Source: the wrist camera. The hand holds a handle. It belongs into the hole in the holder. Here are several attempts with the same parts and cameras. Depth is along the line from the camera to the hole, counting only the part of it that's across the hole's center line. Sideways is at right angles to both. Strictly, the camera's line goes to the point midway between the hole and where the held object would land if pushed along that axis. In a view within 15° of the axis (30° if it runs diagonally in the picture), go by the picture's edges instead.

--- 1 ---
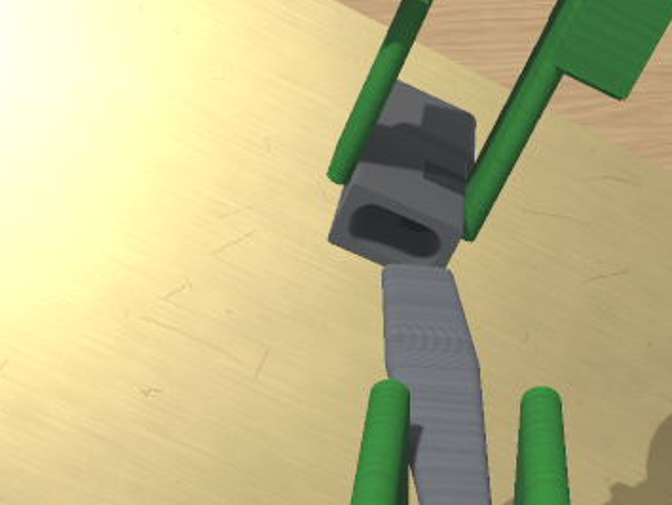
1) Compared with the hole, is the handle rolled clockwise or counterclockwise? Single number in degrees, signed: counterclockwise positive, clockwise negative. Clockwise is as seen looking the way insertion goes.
19.0
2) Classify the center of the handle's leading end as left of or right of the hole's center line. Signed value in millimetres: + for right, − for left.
5.2
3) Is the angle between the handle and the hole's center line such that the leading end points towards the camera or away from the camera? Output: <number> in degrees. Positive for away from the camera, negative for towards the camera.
14.2
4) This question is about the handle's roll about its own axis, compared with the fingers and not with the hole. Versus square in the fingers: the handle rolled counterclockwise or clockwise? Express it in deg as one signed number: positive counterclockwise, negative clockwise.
-3.7
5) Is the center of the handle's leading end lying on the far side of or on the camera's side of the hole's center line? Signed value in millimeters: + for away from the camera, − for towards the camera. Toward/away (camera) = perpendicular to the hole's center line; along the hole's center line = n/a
5.5
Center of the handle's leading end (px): [416, 271]
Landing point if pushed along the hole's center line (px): [417, 266]
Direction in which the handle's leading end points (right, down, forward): [-0.08, -0.26, 0.96]

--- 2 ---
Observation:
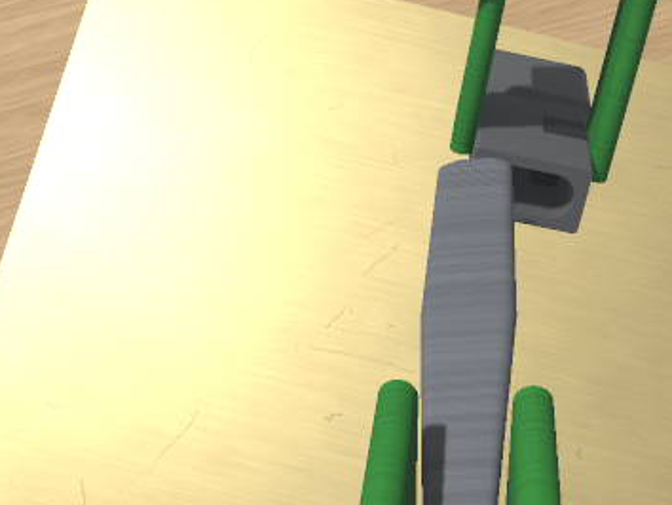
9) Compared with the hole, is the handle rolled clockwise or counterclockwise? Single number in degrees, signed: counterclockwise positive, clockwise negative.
16.3
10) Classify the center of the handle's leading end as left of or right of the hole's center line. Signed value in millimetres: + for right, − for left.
-10.0
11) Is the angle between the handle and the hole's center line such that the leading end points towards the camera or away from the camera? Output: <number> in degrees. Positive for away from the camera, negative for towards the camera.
-0.2
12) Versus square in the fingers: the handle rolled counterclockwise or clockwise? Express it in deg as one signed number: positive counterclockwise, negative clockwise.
7.0
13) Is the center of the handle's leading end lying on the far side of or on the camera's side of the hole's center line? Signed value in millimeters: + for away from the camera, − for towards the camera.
-7.6
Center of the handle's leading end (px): [475, 165]
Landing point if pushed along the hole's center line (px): [476, 151]
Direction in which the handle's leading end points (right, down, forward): [0.02, -0.48, 0.88]

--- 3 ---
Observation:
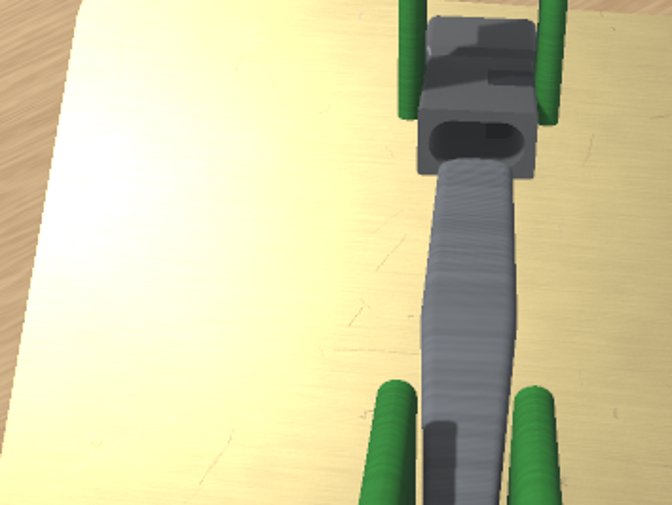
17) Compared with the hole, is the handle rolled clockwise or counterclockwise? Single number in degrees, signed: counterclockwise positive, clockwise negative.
0.0
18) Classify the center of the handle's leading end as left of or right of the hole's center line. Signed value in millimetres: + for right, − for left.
0.0
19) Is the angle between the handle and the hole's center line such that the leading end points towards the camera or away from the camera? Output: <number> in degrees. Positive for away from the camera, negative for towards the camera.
0.0
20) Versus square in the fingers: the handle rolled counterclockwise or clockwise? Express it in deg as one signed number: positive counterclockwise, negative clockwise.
0.0
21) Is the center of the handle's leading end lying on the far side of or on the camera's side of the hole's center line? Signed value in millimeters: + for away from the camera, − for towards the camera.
0.0
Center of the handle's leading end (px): [475, 165]
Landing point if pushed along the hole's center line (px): [476, 144]
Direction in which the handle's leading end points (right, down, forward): [0.02, -0.48, 0.88]

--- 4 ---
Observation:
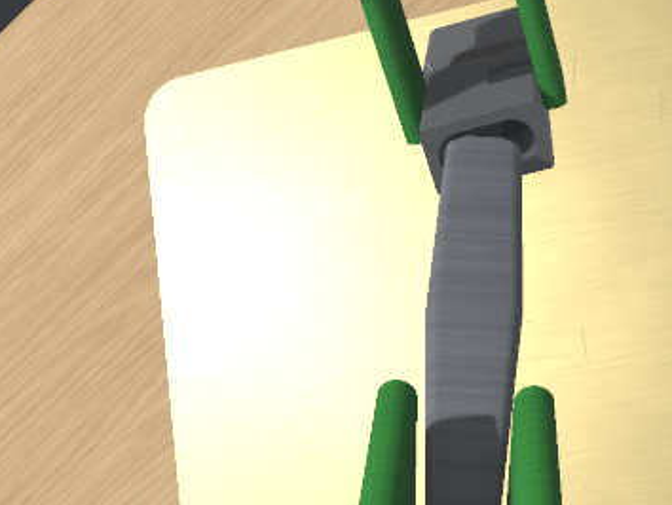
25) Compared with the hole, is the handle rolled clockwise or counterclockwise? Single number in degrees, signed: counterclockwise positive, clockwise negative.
-17.9
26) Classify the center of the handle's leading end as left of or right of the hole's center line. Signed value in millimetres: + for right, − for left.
-0.6
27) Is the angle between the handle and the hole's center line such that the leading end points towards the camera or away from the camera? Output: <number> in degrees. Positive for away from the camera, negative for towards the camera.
-2.2
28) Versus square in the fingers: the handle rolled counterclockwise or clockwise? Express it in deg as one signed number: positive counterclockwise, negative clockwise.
0.0
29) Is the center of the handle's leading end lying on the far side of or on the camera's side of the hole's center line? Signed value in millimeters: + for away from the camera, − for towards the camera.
-2.5
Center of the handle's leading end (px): [484, 143]
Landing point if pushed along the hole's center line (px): [484, 136]
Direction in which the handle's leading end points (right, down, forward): [0.04, -0.52, 0.85]

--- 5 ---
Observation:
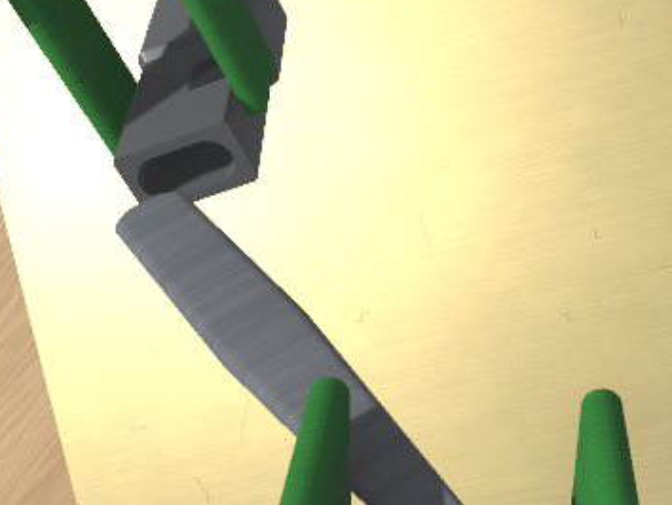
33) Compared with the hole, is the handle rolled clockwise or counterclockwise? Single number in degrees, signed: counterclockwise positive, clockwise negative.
-5.8
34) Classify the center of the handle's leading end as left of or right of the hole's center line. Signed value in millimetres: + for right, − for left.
-5.2
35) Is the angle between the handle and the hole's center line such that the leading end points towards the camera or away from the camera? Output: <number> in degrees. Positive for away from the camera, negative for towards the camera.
23.0
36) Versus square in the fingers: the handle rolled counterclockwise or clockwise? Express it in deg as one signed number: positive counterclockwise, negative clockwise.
20.9
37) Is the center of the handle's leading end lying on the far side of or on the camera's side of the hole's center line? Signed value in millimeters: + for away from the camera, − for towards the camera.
4.0
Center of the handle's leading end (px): [145, 208]
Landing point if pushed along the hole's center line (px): [152, 180]
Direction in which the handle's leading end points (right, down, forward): [-0.49, -0.38, 0.79]

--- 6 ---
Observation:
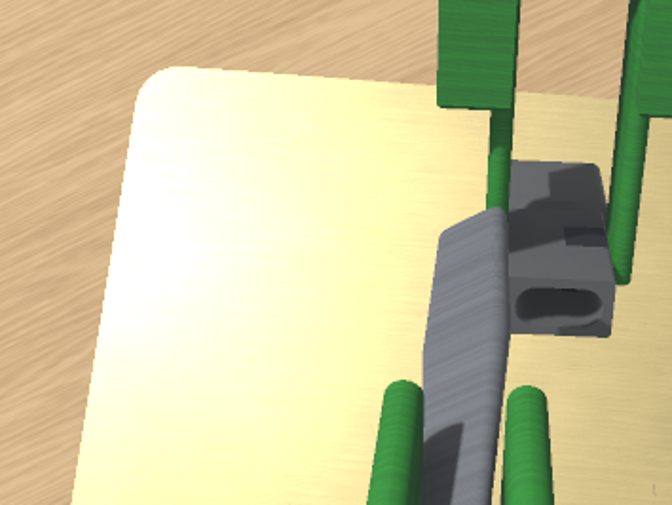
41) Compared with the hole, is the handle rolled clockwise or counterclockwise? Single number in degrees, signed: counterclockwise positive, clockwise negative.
28.7
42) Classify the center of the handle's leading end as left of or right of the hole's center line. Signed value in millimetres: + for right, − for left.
-16.5
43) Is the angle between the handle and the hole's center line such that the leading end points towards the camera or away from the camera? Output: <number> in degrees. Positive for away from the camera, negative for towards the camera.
7.2
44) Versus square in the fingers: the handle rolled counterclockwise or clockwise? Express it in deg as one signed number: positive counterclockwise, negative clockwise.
28.7
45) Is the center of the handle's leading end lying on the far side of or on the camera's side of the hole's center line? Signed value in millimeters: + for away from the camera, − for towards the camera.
-27.2
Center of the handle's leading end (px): [473, 222]
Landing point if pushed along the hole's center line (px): [474, 191]
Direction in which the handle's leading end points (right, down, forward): [0.02, -0.36, 0.93]

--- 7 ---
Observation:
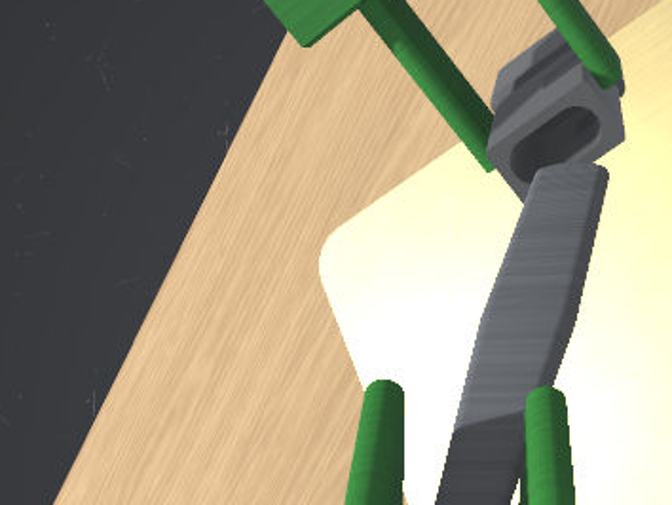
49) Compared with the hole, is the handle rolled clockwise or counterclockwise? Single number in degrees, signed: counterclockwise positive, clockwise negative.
-30.6
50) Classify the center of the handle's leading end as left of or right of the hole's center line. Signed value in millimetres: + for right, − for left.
3.6
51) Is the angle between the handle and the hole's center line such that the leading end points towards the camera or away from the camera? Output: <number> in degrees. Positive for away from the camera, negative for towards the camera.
-4.1
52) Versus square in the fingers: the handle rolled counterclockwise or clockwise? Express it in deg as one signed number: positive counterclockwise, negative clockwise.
9.9
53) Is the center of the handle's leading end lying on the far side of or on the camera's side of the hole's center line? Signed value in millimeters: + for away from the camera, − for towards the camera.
3.7
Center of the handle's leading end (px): [574, 169]
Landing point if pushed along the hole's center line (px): [574, 165]
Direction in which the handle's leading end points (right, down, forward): [0.19, -0.47, 0.86]

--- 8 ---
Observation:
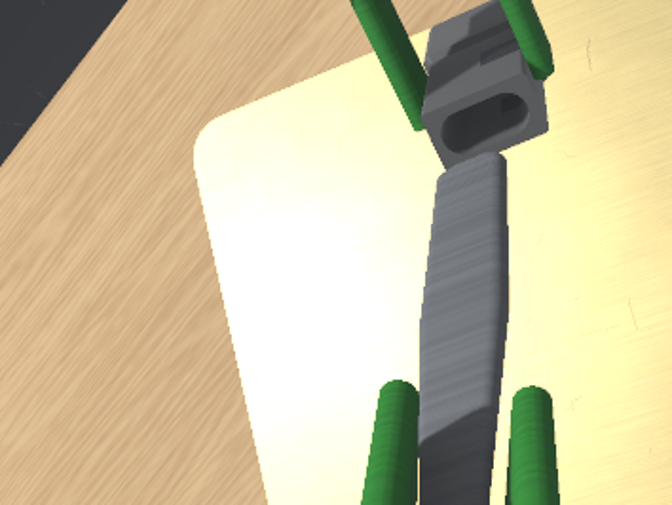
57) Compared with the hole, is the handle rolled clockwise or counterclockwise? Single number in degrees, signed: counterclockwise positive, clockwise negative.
0.0
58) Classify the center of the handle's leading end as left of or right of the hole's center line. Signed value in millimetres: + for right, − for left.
-2.2
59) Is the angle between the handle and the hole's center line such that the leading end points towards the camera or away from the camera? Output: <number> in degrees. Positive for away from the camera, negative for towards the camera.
0.0
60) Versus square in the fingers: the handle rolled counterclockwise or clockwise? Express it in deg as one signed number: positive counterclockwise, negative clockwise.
26.5
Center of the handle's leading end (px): [471, 165]
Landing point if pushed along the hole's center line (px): [474, 123]
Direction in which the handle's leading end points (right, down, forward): [0.02, -0.48, 0.88]
